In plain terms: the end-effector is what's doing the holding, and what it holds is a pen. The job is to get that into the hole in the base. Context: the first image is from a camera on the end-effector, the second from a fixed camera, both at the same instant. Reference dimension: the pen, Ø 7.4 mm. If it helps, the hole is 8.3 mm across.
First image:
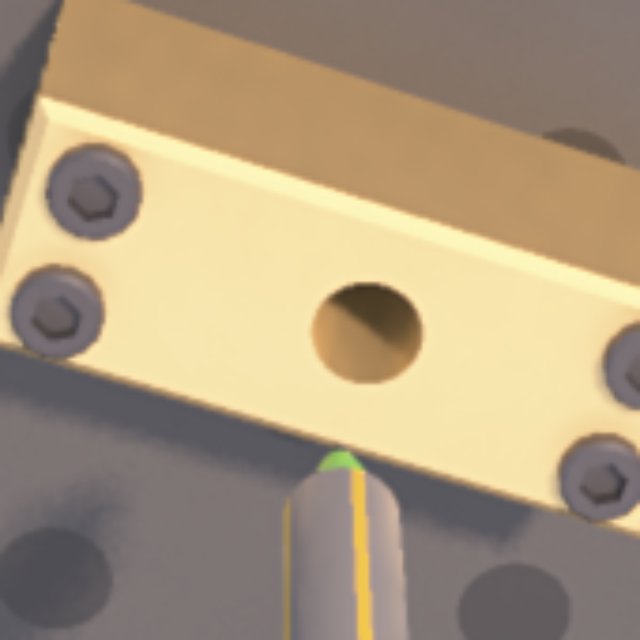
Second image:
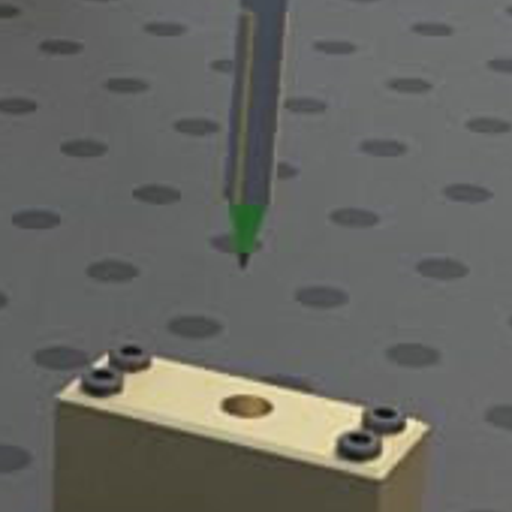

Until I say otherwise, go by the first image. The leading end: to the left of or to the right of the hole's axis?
left
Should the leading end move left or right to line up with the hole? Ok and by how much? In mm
2.0 mm right
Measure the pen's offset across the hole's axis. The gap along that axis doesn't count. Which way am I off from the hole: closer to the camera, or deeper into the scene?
Closer to the camera.
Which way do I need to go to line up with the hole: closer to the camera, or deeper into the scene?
Deeper into the scene.
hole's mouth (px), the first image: (367, 333)
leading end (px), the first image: (339, 448)
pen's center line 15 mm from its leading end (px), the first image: (342, 545)
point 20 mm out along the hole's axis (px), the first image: (368, 455)
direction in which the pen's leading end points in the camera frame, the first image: [-0.09, -0.47, 0.88]
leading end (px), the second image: (242, 267)
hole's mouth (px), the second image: (246, 406)
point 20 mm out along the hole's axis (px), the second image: (253, 285)
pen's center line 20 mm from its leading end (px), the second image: (252, 140)
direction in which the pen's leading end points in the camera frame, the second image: [-0.05, 0.91, 0.41]
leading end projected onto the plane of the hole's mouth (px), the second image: (234, 400)
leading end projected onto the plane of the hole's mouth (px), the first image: (340, 314)
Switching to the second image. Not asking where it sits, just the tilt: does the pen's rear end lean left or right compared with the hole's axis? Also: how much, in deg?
1° right
